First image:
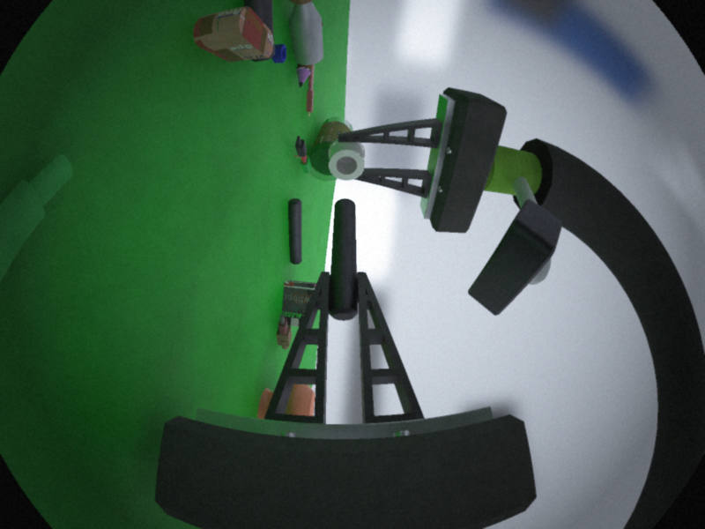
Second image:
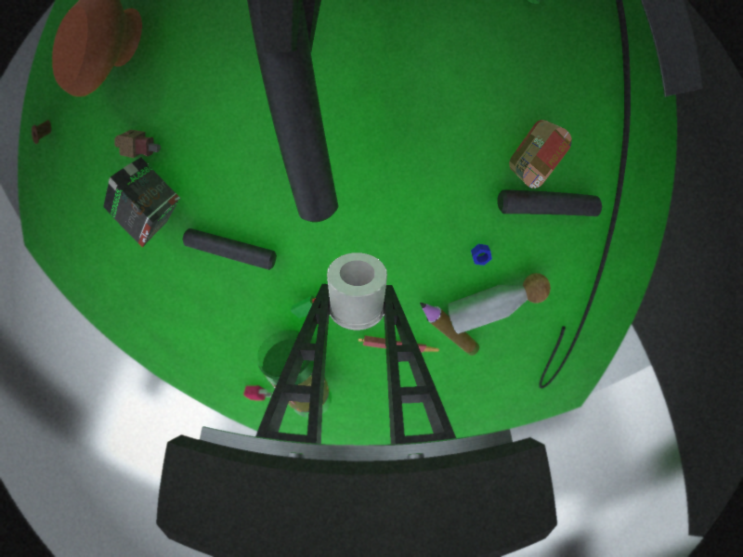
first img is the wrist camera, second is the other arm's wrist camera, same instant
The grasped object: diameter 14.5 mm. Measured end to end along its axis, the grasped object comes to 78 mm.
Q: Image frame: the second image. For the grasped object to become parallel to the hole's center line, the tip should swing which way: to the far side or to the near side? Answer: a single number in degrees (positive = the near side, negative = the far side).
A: -1
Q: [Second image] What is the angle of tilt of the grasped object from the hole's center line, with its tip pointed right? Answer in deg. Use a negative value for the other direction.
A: 8
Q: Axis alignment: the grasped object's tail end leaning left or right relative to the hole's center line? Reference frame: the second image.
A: left
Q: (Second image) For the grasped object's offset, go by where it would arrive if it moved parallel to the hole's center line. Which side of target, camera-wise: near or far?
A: Far.
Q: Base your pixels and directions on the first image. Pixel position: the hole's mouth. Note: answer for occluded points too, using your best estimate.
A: [346, 165]
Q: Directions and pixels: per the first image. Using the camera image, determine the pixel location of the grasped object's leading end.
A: [345, 204]
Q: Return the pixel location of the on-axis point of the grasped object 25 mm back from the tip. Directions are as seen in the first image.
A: [344, 232]
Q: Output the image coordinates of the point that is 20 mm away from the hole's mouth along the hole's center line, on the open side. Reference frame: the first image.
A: [346, 179]
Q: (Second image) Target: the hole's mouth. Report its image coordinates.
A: [357, 272]
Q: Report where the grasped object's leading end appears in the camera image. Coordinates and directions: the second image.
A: [319, 213]
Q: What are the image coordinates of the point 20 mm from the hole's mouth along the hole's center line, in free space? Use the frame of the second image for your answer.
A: [358, 235]
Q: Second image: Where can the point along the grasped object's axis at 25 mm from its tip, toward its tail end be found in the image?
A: [304, 148]
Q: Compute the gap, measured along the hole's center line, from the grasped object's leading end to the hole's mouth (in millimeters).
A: 29.1 mm
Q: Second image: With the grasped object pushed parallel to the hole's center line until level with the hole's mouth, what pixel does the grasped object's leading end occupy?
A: [325, 270]
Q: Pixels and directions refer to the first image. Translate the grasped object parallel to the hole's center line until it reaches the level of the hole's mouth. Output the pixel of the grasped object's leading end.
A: [345, 182]
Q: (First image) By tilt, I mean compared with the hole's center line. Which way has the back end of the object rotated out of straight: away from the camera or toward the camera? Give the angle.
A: Away from the camera, 8°
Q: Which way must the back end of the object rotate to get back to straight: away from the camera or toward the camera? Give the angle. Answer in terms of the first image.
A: Toward the camera, 8°
